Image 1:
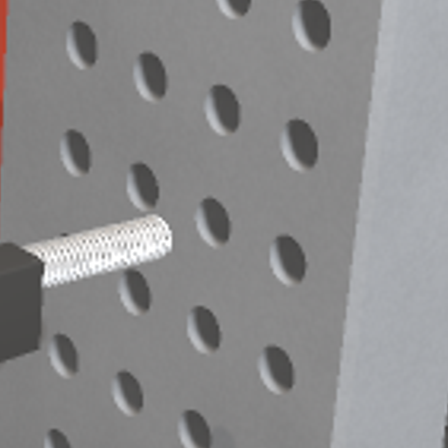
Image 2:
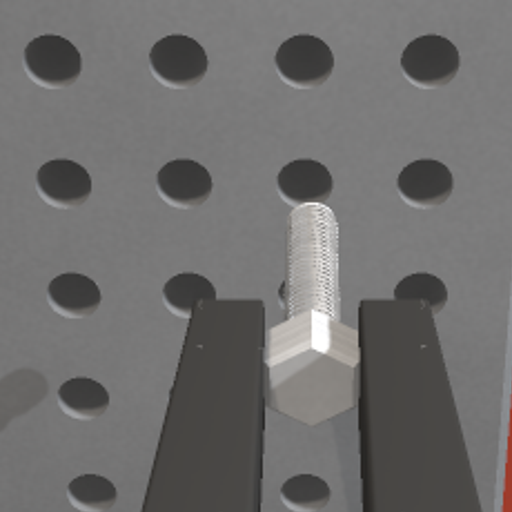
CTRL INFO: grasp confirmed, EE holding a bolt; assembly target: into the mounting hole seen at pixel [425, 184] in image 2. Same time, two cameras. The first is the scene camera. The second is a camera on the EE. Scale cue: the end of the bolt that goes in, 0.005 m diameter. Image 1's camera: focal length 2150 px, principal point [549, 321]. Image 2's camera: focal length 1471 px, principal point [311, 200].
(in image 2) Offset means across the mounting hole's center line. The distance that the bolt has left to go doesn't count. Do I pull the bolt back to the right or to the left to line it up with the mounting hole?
right
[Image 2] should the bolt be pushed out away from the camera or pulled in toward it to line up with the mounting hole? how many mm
pushed out away from the camera, 1.3 mm
